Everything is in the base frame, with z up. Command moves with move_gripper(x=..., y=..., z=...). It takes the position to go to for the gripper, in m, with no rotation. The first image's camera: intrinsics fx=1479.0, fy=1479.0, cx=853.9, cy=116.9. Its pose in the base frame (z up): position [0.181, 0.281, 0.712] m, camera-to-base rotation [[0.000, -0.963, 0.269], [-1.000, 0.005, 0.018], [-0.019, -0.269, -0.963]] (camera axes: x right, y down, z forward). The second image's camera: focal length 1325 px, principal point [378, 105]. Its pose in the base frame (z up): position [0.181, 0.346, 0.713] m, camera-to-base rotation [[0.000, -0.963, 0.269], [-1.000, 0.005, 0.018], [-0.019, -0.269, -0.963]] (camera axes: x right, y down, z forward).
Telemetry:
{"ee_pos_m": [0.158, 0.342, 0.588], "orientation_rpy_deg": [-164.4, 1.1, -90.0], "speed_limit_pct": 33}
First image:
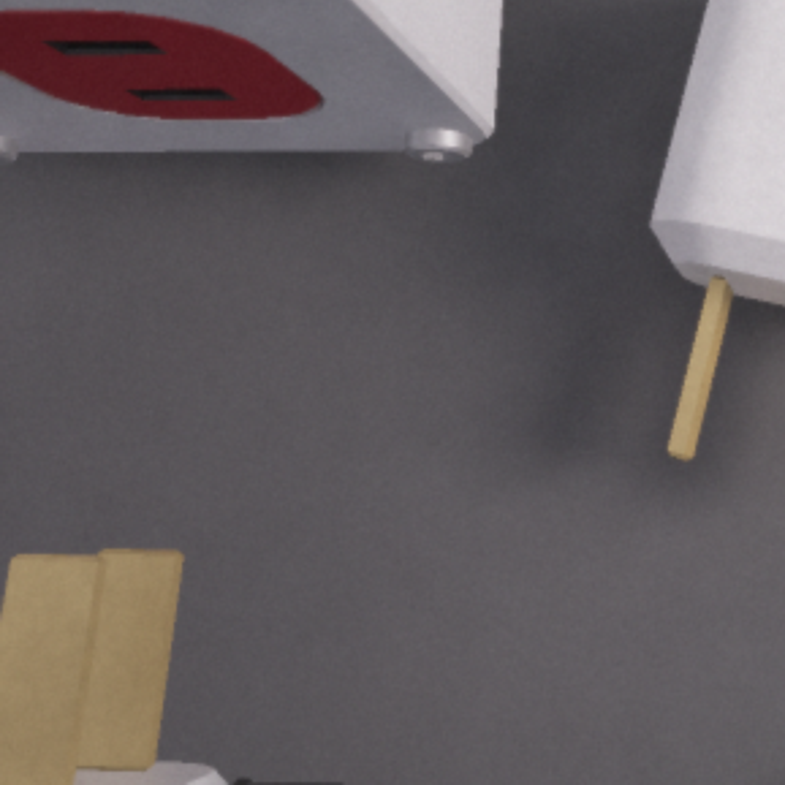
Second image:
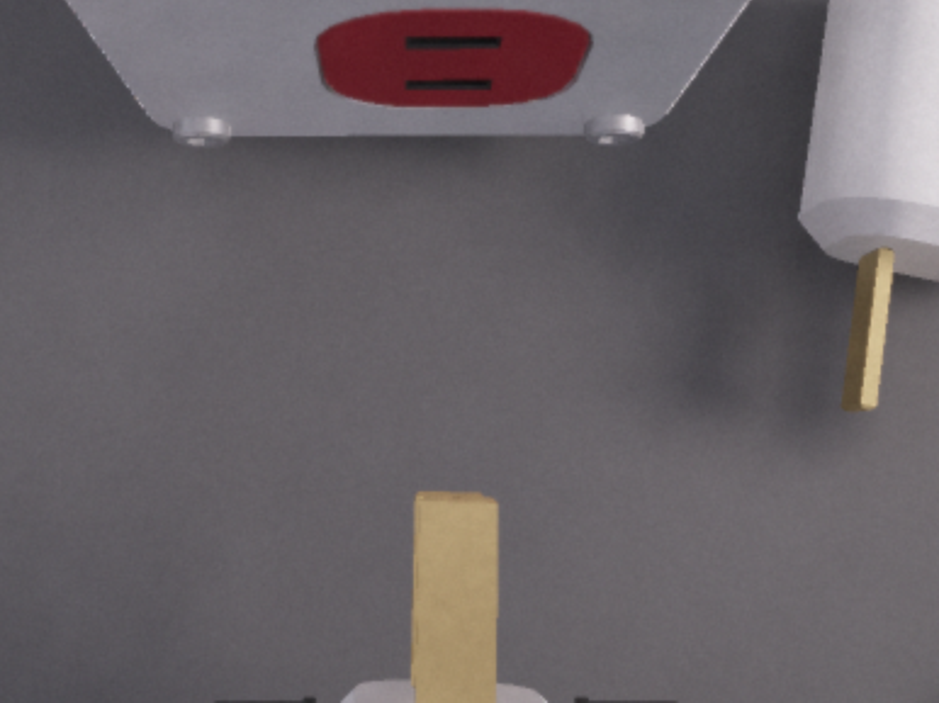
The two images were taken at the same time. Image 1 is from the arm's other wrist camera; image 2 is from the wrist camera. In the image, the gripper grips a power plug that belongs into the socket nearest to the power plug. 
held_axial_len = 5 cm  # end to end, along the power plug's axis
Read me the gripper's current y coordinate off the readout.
0.342
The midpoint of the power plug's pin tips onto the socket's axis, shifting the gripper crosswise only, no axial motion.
move_gripper(x=0.158, y=0.342, z=0.592)
